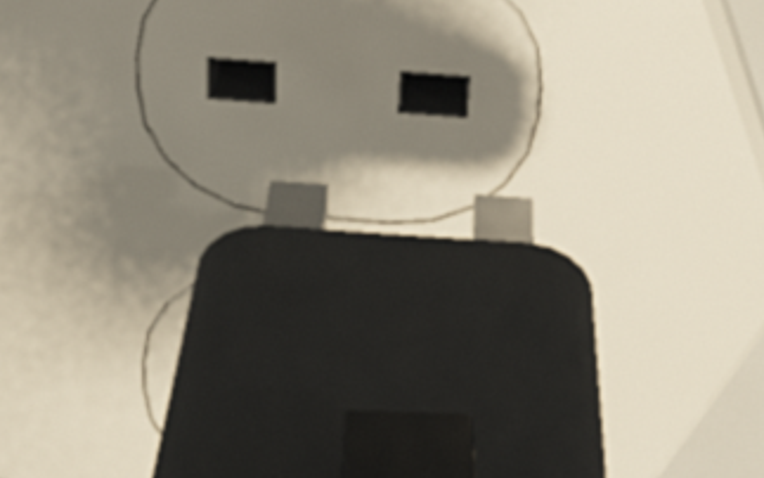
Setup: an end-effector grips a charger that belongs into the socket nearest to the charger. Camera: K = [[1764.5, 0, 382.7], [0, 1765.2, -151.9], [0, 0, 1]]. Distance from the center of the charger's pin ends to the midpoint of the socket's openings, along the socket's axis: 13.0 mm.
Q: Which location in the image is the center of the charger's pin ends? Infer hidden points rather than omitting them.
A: x=400, y=200
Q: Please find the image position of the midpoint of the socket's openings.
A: x=337, y=87
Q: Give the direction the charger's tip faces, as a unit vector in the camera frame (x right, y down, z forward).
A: [0.05, -0.47, 0.88]
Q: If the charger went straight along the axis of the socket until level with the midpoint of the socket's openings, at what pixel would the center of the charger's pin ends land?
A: x=407, y=132
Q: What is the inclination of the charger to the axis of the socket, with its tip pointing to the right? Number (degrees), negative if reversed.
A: -1.1
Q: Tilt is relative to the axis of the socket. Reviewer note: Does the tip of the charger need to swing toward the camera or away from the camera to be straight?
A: The tip needs to swing 2.6° away from the camera.
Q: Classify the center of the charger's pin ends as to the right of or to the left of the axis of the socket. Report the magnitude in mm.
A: 9 mm right
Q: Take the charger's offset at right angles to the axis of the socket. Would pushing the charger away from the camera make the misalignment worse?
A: Yes
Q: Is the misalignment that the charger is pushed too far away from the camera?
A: Yes
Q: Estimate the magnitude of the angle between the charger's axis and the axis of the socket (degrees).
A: 2.8
